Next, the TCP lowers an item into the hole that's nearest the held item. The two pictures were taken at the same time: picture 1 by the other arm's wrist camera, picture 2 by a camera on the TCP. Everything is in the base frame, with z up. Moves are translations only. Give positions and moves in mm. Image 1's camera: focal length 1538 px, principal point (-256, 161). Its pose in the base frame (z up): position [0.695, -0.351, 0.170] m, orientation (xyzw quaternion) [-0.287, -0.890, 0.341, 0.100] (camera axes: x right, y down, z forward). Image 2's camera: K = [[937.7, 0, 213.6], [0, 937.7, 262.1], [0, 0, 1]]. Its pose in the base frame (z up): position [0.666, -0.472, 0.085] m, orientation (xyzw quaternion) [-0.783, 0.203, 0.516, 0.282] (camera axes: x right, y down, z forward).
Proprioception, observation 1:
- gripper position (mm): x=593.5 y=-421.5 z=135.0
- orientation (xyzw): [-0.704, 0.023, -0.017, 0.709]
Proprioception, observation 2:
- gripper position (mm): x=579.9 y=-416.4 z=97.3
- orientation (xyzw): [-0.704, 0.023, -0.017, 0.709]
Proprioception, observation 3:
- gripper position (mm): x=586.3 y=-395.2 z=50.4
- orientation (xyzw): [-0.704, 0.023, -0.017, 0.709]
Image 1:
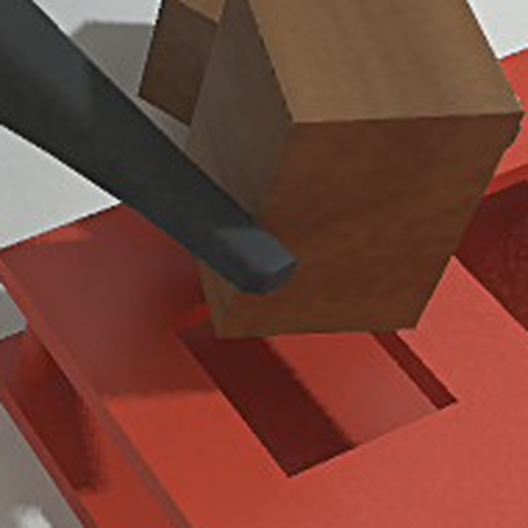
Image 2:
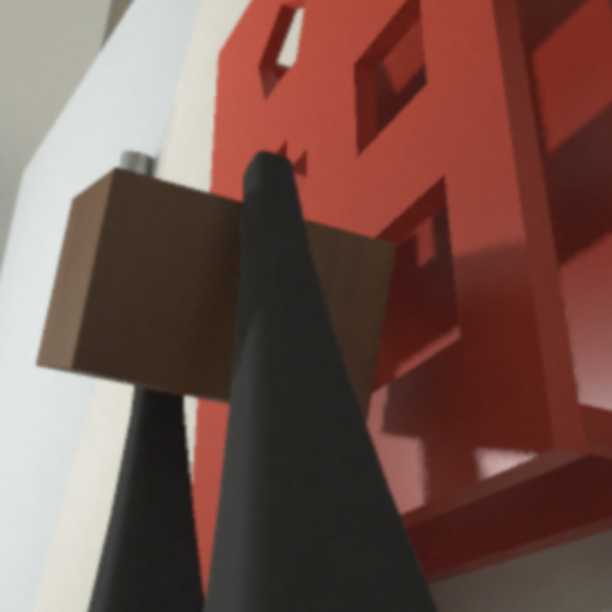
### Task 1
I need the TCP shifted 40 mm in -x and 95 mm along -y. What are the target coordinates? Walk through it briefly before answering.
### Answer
Now at x=586.3 y=-395.2 z=50.4
Move by x=-40.0 y=-95.0 z=0.0
x: 586.3 - 40.0 = 546.3
y: -395.2 - 95.0 = -490.2
z: 50.4 + 0.0 = 50.4
=> x=546.3 y=-490.2 z=50.4

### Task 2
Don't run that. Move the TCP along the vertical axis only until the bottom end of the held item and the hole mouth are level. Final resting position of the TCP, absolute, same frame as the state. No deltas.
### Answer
x=586.3 y=-395.2 z=41.5

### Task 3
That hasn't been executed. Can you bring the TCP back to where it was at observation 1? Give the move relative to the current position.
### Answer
x=7.2 y=-26.3 z=84.6
